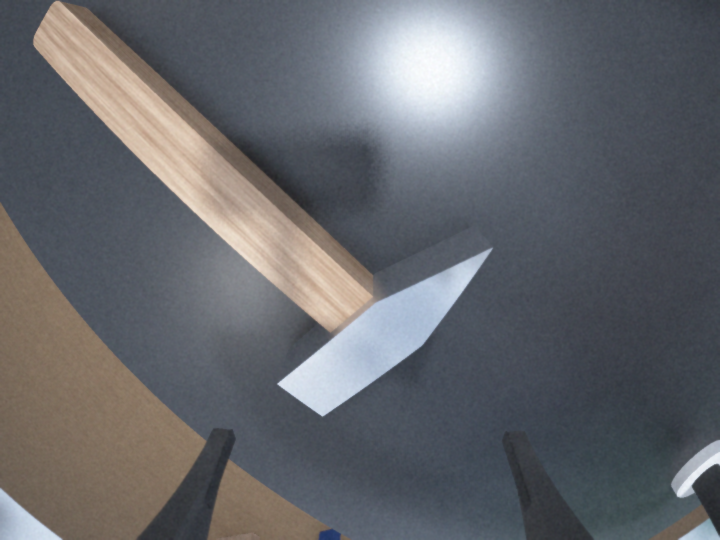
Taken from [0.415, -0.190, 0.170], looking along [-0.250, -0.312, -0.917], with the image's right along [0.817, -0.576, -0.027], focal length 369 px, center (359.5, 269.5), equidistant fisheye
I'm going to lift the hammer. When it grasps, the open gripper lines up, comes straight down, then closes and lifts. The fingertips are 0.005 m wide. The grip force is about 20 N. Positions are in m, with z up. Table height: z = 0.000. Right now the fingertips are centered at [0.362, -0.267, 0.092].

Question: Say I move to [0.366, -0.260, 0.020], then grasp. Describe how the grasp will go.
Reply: It slips out of the fingers as they lift.

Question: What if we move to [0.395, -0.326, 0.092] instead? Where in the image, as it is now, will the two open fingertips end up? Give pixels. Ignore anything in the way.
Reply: [412, 489] and [613, 461]

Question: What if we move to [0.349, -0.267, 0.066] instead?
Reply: [232, 396] and [457, 401]
